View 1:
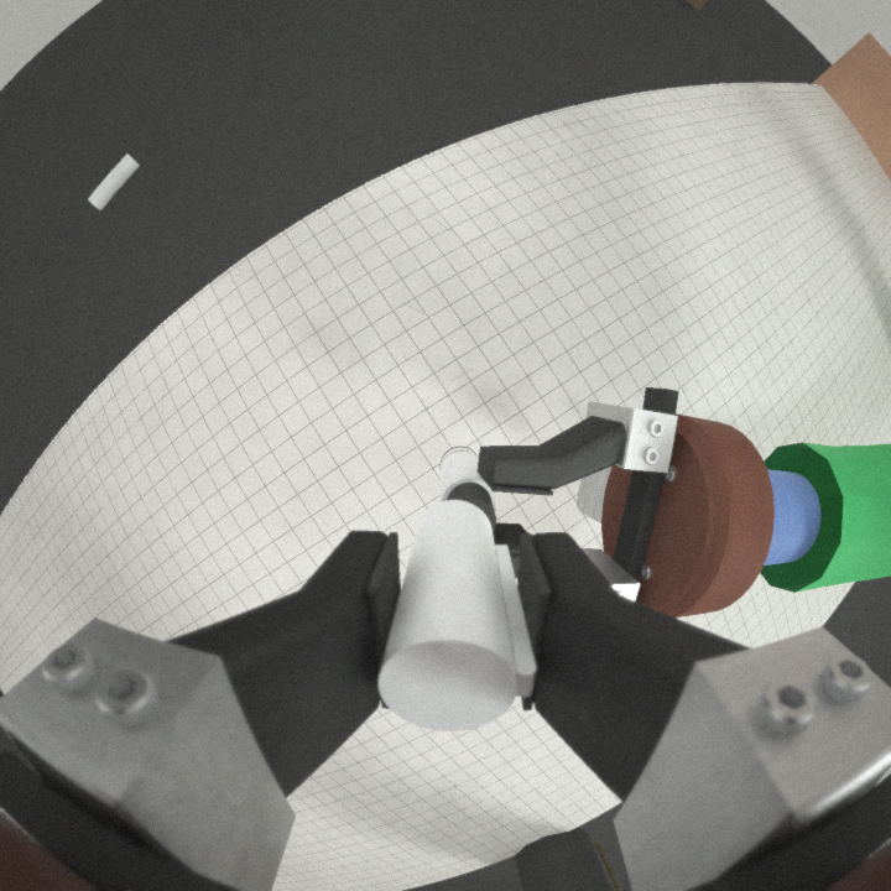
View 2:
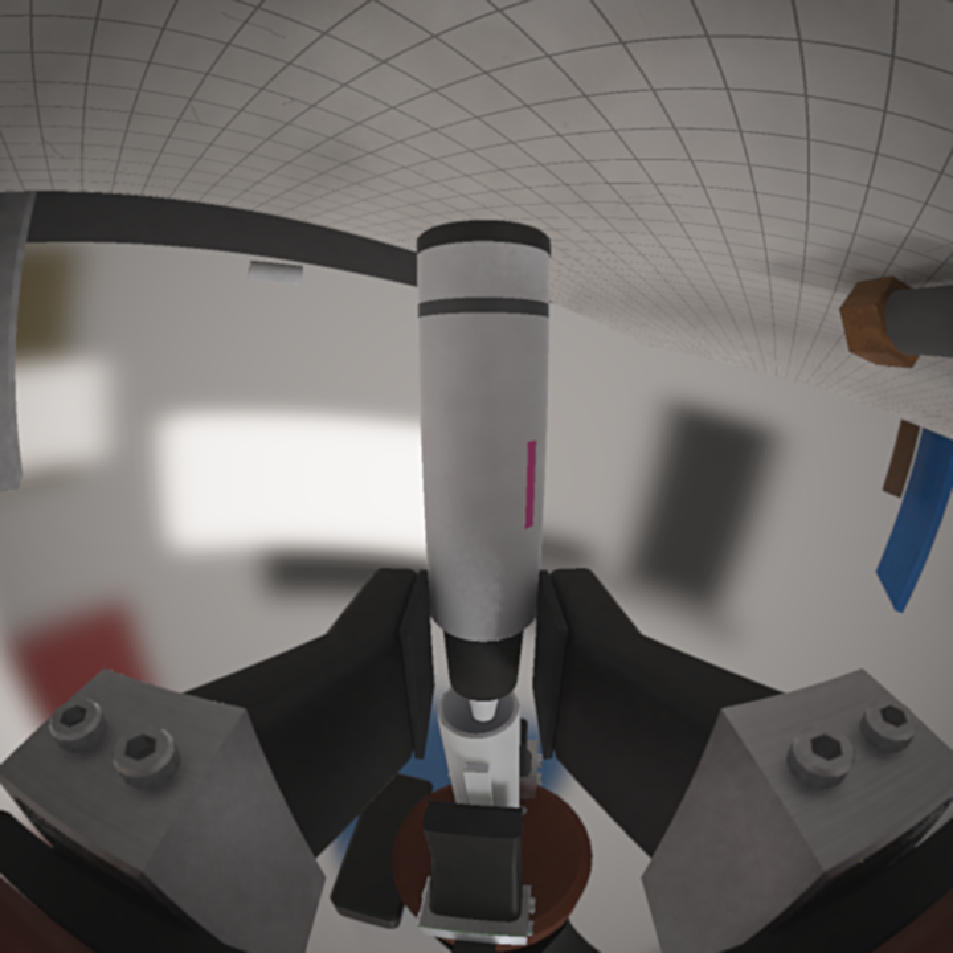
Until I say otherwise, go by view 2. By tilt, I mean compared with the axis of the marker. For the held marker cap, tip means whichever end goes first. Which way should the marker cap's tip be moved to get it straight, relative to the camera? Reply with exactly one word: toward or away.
away
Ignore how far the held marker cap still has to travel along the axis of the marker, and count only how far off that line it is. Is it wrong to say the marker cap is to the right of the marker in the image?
Yes
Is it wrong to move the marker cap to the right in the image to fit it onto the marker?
No
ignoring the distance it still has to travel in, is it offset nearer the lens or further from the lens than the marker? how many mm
further from the lens, 6 mm
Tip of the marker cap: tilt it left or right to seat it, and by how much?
Right by 3°
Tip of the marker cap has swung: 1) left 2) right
1
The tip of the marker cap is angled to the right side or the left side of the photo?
It is angled to the left side.
